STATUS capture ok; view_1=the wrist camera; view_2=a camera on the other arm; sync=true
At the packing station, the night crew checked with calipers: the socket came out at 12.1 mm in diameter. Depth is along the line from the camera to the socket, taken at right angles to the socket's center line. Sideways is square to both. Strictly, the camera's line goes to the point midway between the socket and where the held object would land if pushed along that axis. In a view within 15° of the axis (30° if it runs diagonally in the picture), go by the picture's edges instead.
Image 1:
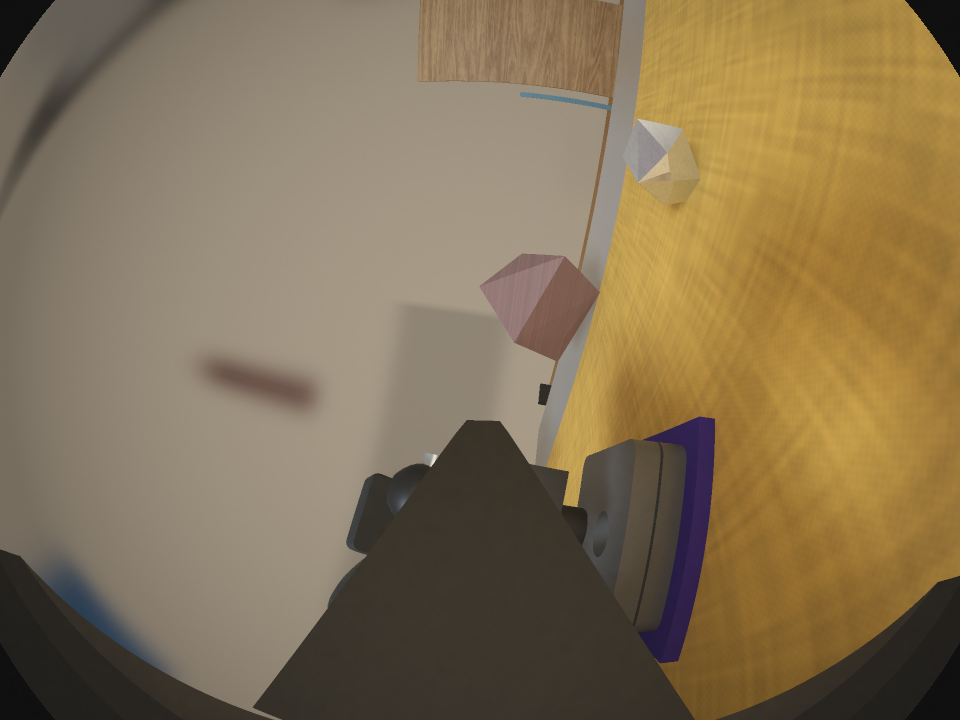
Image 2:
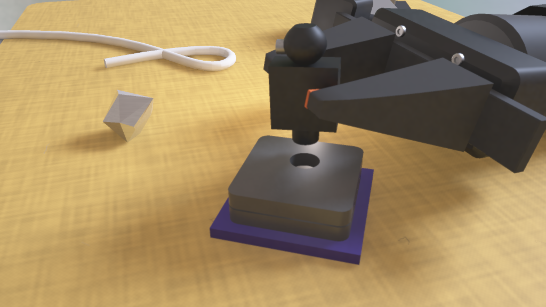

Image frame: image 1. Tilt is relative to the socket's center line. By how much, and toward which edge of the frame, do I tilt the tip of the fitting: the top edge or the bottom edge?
2° toward the top edge

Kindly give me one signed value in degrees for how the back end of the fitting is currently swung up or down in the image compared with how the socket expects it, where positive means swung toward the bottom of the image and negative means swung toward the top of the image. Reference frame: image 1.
-2°

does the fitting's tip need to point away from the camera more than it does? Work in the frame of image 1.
no

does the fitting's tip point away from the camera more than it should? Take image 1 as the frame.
yes

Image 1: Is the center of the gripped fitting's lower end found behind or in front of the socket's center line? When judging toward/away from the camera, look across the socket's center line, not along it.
in front

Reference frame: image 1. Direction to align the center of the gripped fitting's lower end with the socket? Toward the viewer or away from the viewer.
away
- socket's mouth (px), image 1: [600, 533]
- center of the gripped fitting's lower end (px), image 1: [579, 530]
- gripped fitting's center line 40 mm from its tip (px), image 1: [413, 494]
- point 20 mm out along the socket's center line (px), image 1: [522, 525]
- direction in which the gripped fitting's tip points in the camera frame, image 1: [0.97, 0.21, -0.09]
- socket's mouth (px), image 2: [304, 160]
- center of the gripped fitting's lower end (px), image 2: [305, 139]
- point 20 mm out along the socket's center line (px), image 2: [306, 115]
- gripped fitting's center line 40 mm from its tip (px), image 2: [305, 39]
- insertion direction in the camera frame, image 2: [0.00, 0.86, 0.51]
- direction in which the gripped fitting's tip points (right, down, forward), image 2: [0.04, 0.88, 0.47]
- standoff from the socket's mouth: 7 mm
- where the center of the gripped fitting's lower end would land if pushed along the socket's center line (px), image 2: [305, 154]
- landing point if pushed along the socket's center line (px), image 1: [607, 532]

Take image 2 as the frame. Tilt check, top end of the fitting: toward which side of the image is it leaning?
Left
